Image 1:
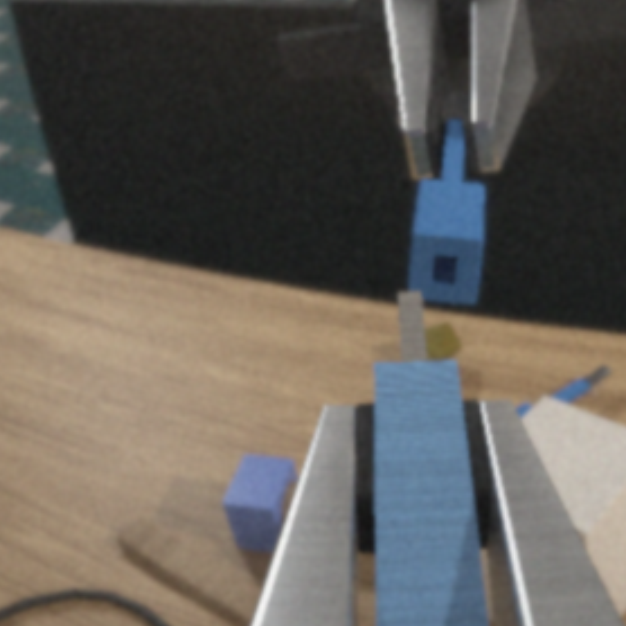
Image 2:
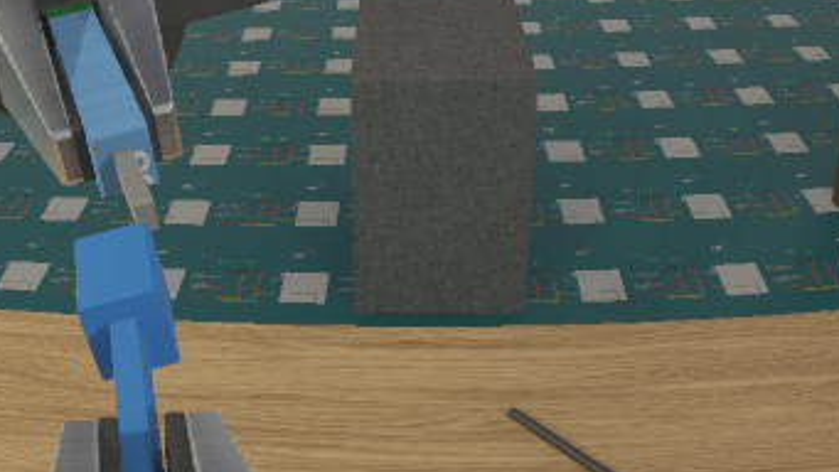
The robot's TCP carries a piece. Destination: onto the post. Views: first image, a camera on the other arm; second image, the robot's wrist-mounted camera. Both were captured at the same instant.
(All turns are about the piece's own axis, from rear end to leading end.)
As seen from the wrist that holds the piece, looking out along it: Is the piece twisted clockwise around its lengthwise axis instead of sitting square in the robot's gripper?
No
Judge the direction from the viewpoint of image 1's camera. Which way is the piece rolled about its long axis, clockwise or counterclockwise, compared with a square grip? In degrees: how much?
13 deg clockwise
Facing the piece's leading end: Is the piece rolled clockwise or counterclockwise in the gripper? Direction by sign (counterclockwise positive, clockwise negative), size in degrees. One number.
-13
